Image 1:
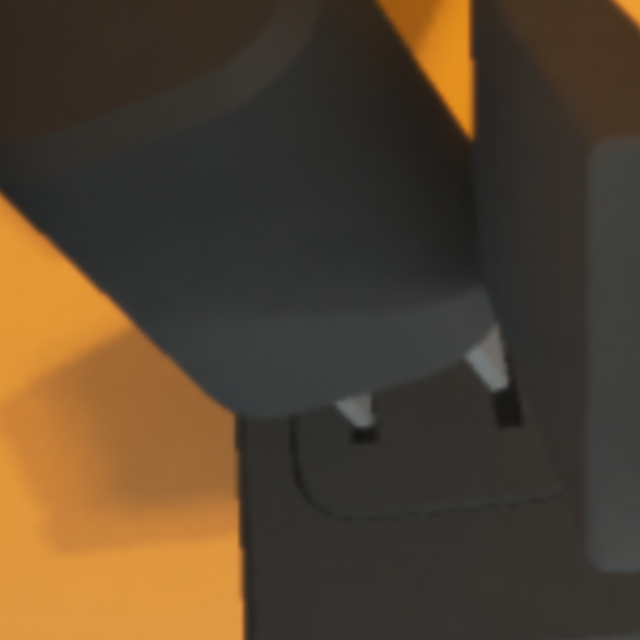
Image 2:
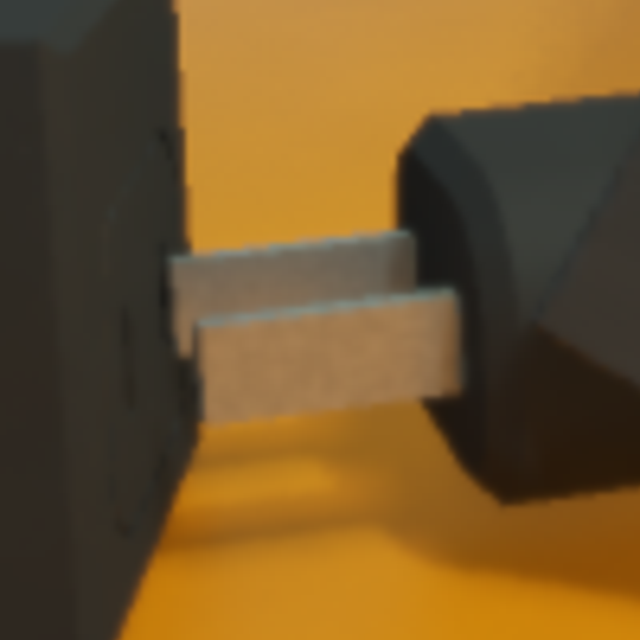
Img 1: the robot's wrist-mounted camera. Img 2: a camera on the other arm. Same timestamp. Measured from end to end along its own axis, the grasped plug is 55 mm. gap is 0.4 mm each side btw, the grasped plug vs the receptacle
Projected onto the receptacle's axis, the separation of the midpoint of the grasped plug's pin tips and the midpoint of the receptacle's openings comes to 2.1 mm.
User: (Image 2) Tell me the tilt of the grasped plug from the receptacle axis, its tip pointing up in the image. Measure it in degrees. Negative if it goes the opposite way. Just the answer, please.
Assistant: -6
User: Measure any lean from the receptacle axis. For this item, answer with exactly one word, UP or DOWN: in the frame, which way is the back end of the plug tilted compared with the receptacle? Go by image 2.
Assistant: UP
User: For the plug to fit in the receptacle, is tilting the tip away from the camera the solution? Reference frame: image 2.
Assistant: Yes
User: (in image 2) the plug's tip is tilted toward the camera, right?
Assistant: yes
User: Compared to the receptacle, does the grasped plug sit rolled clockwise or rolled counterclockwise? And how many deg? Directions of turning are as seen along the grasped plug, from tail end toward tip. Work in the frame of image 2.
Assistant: 0 degrees
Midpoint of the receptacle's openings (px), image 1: (432, 398)
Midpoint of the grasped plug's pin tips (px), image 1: (428, 376)
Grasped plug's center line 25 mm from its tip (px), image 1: (308, 232)
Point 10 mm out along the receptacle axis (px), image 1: (421, 337)
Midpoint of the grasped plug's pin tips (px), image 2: (181, 339)
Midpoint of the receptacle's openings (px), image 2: (146, 325)
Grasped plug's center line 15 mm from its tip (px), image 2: (414, 310)
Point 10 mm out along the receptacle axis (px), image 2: (305, 323)
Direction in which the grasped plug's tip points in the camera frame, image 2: [-0.97, 0.09, -0.24]
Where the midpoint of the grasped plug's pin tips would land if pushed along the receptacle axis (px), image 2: (147, 339)
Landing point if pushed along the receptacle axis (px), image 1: (431, 389)
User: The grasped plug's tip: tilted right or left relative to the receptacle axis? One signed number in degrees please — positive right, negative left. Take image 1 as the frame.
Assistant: 17
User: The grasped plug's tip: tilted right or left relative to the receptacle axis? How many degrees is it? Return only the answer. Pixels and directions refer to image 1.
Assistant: 17 degrees right
